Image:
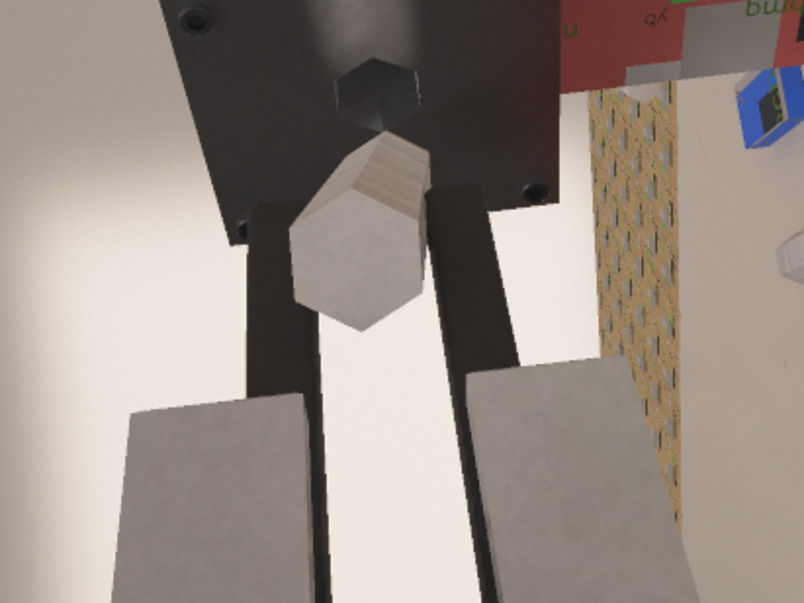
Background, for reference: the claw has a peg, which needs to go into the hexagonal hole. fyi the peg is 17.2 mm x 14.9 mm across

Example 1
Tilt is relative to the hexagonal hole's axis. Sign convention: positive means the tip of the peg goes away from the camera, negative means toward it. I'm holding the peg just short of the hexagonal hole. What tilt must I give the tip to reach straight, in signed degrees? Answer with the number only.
-35
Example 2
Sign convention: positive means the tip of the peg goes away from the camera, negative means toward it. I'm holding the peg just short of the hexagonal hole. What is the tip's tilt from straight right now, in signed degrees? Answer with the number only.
35
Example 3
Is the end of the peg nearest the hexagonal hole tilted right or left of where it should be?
right
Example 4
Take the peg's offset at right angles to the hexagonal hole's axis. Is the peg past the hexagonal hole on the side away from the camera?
Yes
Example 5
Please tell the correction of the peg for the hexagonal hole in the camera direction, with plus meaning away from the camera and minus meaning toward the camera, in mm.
-4.2 mm
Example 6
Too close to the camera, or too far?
Too far.
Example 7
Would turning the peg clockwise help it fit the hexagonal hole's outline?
No.
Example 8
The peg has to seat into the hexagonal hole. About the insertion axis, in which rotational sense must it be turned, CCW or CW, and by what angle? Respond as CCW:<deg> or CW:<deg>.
CCW:3
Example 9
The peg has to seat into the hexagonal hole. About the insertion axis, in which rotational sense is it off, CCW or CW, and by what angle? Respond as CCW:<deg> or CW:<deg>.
CW:3
